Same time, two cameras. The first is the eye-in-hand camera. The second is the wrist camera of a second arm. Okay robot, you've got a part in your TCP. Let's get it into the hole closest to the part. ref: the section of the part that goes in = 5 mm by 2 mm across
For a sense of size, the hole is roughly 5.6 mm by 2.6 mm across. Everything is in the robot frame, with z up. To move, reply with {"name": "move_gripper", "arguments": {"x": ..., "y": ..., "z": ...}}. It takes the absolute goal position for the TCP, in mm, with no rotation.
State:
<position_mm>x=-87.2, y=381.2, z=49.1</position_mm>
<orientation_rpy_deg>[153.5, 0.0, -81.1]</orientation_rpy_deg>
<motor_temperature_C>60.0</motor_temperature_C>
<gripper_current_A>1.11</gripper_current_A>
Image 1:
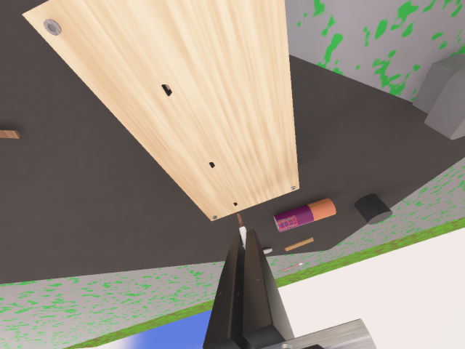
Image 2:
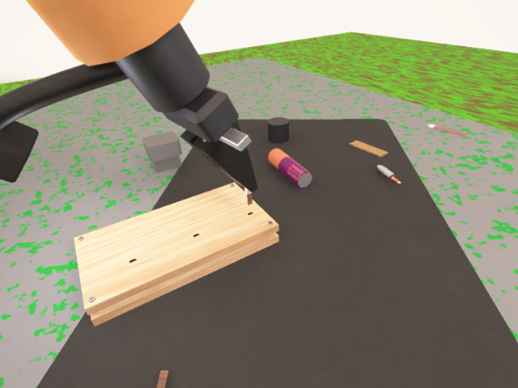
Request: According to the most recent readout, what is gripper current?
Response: 1.11 A
